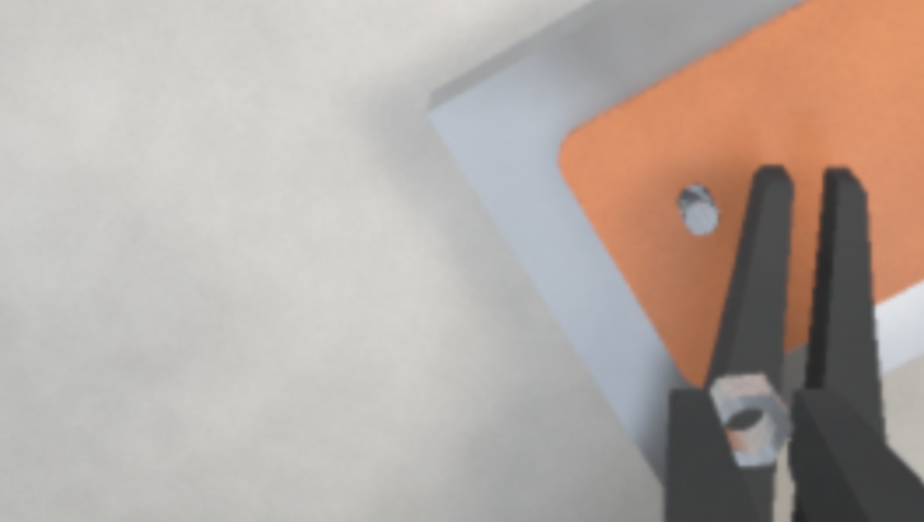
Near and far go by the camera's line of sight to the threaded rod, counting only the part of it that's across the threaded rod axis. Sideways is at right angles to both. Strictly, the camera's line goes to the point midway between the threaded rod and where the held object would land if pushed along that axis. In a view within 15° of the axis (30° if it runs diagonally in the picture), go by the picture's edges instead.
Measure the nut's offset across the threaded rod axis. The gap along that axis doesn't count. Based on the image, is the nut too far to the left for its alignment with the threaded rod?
Yes
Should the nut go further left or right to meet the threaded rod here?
right
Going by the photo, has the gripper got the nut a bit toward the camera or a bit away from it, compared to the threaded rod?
A bit away from the camera, 1.5 mm.
